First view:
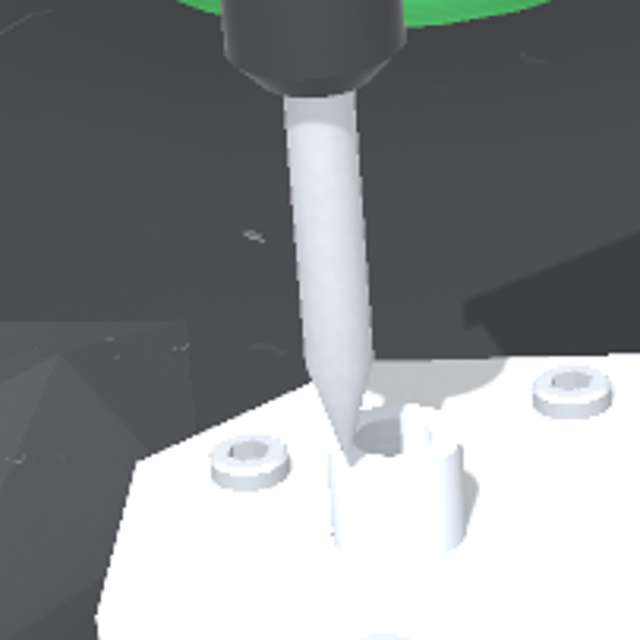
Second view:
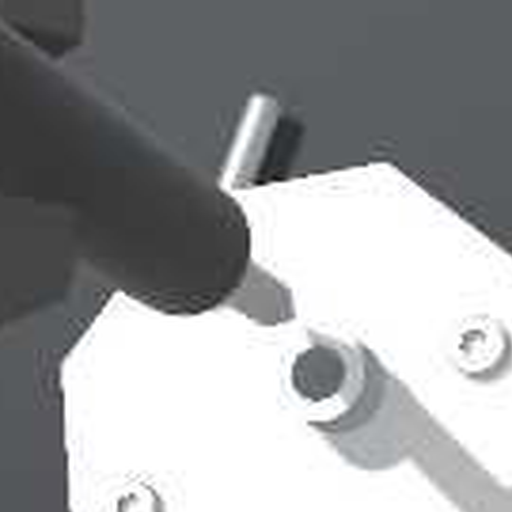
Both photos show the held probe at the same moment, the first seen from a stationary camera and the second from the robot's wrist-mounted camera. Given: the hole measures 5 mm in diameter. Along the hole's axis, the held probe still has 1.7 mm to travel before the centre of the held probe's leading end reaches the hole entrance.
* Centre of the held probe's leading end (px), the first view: (346, 449)
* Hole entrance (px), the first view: (393, 437)
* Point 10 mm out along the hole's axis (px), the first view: (382, 294)
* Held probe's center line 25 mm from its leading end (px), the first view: (317, 72)
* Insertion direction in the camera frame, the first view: [0.10, 0.89, 0.45]
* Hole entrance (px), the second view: (317, 373)
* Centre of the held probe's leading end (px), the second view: (291, 317)
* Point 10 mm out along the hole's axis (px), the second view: (283, 353)
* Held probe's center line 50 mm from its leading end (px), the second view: (64, 170)
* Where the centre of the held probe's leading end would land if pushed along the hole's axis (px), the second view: (297, 320)
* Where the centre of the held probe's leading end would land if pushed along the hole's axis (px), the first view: (348, 473)

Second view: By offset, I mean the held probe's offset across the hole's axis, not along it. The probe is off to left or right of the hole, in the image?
Left

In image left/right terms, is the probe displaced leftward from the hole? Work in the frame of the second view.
Yes

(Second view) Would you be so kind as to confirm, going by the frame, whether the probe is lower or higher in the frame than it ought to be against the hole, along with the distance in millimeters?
Higher, 4.9 mm

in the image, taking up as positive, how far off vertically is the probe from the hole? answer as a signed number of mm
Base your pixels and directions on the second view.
+4.9 mm
